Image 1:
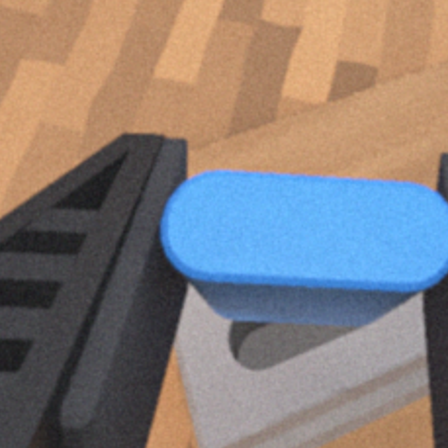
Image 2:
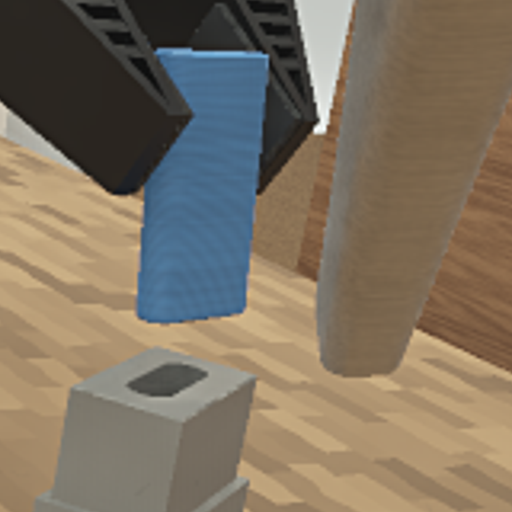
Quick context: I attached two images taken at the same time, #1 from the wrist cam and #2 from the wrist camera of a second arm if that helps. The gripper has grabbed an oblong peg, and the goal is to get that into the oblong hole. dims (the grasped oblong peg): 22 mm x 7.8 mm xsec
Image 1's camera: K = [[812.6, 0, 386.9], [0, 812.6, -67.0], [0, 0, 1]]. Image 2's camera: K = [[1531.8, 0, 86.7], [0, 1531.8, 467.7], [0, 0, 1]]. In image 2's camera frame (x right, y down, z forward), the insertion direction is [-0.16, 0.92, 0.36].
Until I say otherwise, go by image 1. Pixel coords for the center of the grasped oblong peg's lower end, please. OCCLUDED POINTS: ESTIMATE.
[298, 287]
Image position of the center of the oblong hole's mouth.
[313, 312]
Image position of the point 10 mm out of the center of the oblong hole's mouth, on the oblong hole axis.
[313, 295]
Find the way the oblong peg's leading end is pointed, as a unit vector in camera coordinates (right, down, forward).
[-0.12, 0.48, 0.87]
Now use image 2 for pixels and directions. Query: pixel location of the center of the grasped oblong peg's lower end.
[191, 315]
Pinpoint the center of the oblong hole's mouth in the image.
[168, 379]
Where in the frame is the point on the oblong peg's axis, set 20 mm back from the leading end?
[201, 192]
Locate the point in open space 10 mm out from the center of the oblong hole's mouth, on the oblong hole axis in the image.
[179, 322]
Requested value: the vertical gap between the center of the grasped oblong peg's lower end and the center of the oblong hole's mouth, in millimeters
11
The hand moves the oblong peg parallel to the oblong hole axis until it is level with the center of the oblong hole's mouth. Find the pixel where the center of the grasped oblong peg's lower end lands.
[178, 380]
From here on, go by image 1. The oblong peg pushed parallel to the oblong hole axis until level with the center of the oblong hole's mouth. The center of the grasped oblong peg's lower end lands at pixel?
[299, 306]
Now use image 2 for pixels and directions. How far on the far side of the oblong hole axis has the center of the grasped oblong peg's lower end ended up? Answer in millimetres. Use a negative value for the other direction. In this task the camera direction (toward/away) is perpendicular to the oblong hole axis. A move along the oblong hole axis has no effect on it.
1
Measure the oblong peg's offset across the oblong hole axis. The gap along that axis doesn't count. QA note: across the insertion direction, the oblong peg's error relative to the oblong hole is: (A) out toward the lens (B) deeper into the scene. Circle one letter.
B
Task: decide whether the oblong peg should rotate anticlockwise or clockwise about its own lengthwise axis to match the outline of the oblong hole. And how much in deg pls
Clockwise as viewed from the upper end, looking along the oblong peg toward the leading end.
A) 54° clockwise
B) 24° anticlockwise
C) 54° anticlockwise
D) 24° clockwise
B
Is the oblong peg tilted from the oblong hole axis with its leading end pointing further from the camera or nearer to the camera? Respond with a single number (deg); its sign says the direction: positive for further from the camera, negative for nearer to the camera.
-3
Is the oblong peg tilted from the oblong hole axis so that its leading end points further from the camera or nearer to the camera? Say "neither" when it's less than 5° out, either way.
neither
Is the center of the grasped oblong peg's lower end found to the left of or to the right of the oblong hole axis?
right
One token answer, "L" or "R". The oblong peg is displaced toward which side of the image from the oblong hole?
R
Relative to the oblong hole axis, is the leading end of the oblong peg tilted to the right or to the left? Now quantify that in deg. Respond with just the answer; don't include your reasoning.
6° right
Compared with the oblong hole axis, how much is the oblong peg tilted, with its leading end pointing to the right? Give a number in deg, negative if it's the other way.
6
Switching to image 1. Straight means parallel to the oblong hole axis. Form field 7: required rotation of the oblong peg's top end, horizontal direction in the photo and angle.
Left, 2°
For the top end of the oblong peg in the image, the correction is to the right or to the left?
left
